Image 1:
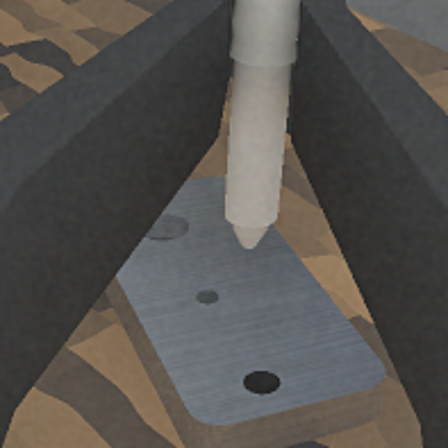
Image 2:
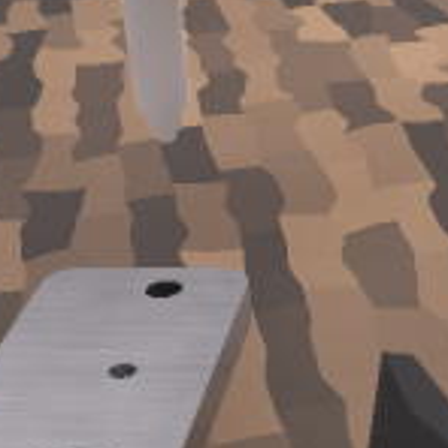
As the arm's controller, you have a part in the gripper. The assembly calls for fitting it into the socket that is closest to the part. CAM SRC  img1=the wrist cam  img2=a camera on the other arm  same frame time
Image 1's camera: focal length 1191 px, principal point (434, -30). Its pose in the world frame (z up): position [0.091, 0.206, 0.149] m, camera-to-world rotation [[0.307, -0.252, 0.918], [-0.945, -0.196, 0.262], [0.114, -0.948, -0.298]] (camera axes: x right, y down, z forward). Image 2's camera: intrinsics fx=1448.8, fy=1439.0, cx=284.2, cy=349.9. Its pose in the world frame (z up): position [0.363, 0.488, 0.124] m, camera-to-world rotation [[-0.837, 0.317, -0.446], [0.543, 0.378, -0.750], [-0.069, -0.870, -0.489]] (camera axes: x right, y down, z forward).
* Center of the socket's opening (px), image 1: (261, 382)
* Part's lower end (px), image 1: (248, 244)
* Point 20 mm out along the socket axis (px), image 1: (269, 287)
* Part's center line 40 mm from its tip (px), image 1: (265, 32)
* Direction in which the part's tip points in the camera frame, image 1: [-0.11, 0.95, 0.30]
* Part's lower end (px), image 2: (167, 140)
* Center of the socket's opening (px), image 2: (163, 289)
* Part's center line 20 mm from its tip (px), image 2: (154, 23)
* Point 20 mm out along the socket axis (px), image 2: (151, 186)
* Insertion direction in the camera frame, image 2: [0.07, 0.87, 0.49]
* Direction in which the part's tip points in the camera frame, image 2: [0.07, 0.87, 0.49]
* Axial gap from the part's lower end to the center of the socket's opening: 28.9 mm
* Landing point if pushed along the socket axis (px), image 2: (185, 292)
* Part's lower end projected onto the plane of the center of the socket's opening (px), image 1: (238, 384)
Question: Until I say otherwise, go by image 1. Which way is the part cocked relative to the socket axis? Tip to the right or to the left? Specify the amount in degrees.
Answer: 0 degrees
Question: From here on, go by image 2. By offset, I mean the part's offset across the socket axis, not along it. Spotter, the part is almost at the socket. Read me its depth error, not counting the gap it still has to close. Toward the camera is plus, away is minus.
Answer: +2.2 mm
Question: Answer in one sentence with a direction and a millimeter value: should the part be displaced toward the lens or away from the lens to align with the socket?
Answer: It should be displaced 2.2 mm away from the lens.
